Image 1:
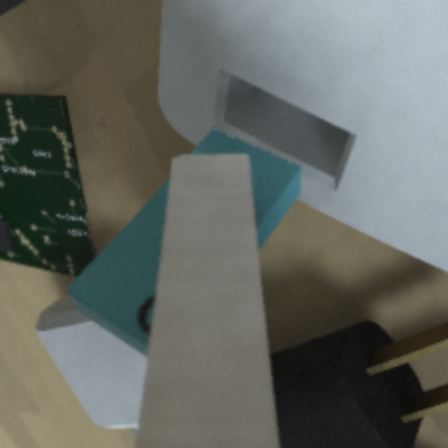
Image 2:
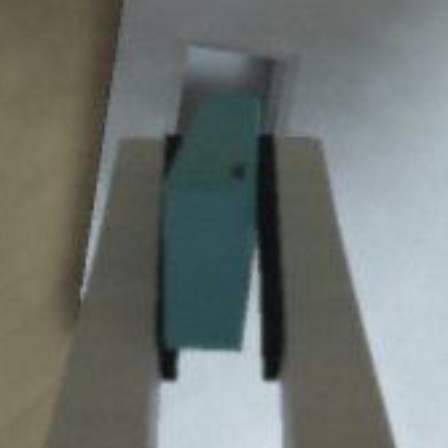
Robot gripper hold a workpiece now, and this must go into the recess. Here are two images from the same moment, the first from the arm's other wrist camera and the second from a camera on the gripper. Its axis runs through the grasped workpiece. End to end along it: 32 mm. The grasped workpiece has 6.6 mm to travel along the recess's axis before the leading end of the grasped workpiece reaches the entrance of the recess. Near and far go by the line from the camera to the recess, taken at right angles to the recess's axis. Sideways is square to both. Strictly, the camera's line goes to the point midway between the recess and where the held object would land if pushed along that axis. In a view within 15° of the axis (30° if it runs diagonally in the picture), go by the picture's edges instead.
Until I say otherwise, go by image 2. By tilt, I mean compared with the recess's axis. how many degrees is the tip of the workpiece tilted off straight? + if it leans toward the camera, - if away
-3°
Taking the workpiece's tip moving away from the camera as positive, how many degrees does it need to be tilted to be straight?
-3°
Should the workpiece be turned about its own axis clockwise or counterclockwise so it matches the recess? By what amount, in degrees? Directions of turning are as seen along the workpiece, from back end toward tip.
9° clockwise
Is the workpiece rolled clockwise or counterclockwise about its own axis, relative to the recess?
counterclockwise
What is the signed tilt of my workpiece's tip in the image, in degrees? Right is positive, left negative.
5°
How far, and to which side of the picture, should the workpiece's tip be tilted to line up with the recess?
5° to the left
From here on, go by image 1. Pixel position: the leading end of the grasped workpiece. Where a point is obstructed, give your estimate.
(258, 158)
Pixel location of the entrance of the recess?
(279, 131)
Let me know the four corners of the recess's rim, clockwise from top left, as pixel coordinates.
(226, 77), (347, 137), (330, 183), (219, 126)
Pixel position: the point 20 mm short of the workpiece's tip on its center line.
(173, 263)
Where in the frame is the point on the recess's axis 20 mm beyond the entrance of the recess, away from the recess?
(205, 226)
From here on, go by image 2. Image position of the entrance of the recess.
(224, 137)
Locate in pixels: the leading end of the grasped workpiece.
(232, 158)
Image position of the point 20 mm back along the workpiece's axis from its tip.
(216, 221)
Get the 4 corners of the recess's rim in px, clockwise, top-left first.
(188, 48), (288, 63), (260, 221), (163, 207)
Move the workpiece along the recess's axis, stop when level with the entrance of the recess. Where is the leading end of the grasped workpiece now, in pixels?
(231, 139)
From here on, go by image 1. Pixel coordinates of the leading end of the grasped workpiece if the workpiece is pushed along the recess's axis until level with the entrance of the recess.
(280, 129)
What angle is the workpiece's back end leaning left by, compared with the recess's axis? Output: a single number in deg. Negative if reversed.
0
